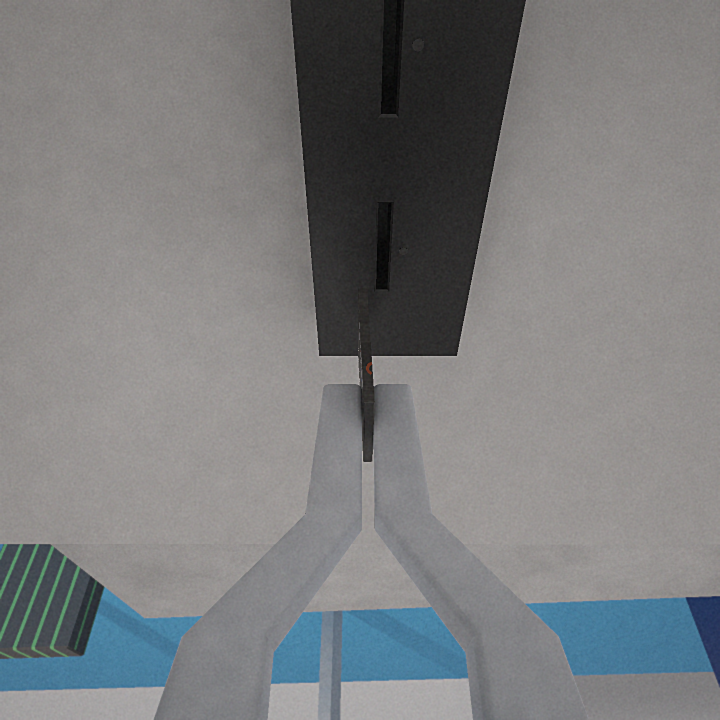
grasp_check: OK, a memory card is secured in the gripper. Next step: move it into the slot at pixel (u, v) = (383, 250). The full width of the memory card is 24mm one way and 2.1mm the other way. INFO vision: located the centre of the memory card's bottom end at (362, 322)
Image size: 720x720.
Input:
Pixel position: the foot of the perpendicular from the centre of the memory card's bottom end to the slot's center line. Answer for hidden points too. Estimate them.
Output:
(384, 271)
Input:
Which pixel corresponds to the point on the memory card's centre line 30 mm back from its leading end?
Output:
(368, 426)
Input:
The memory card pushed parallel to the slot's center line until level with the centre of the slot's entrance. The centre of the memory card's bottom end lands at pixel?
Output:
(362, 301)
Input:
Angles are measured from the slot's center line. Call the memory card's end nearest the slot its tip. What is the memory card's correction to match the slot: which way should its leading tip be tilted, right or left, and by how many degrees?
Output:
Right, 2 degrees
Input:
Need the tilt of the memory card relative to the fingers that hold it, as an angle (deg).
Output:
4 degrees
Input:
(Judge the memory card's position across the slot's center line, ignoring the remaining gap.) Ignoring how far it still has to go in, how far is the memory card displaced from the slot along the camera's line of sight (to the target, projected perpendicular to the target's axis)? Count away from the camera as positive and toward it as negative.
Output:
+15.9 mm
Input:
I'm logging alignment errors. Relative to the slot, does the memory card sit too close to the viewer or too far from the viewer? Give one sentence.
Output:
It sits too far from the viewer.
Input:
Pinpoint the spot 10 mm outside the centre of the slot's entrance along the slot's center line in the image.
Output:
(384, 278)
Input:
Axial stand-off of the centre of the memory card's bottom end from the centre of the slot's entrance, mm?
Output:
7.7 mm
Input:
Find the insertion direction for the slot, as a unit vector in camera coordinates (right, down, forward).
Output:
[0.00, -0.75, 0.67]
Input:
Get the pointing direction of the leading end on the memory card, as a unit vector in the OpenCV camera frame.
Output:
[-0.04, -0.78, 0.62]
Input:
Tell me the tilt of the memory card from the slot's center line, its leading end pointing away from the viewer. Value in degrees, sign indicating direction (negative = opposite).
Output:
-3
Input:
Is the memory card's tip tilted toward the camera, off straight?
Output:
Yes.
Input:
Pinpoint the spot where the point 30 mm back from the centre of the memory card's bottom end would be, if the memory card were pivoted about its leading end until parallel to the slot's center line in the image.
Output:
(362, 422)
